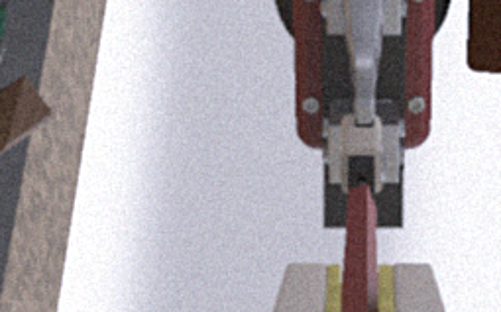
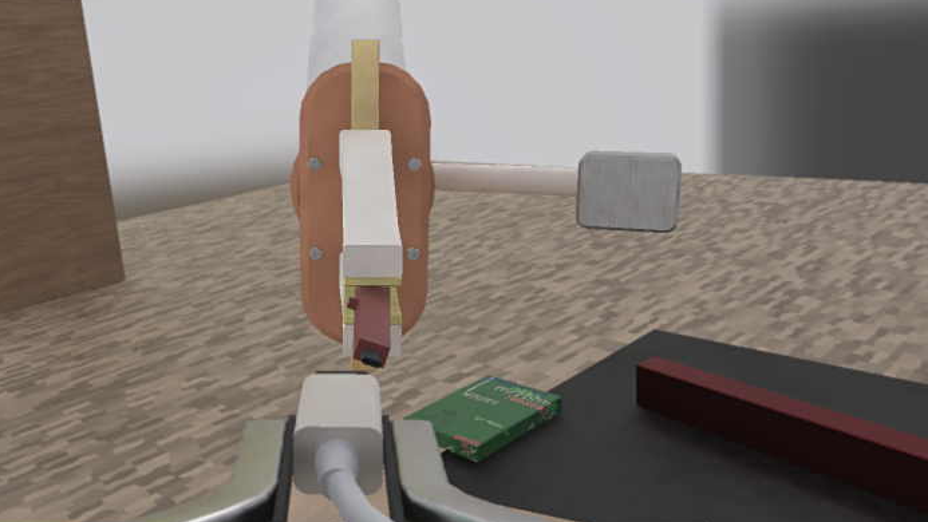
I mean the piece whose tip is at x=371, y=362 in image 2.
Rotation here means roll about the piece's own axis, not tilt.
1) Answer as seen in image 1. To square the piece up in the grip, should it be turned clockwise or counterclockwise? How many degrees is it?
18° clockwise
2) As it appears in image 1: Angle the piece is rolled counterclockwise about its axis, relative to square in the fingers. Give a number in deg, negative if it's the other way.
+18
